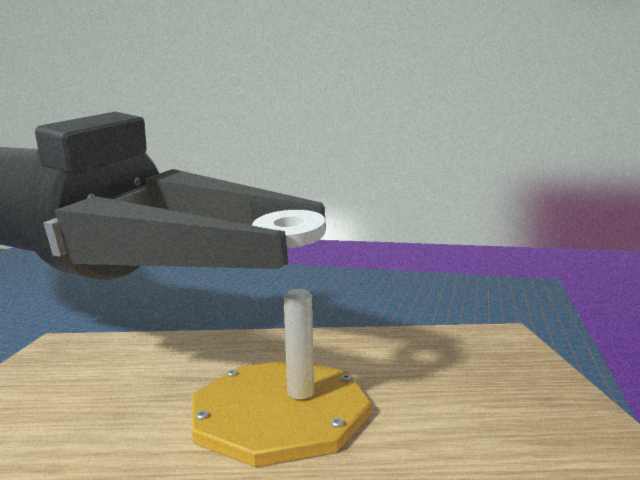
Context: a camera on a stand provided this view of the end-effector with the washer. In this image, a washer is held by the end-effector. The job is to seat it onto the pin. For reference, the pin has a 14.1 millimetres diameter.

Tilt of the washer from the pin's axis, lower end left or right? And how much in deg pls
3° right
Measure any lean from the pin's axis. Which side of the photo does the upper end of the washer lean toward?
The left.
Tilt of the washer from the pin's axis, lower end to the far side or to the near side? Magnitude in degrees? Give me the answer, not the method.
12° to the far side
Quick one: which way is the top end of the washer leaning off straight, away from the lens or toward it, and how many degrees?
Toward the lens, 12°
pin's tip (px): [297, 291]
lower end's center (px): [289, 234]
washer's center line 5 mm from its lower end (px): [288, 224]
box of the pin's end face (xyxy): [287, 289, 307, 294]
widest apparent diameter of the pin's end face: 20 px
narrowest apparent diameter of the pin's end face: 6 px
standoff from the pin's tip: 29.3 mm
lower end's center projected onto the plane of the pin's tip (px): [291, 292]
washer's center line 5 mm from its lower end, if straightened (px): [289, 224]
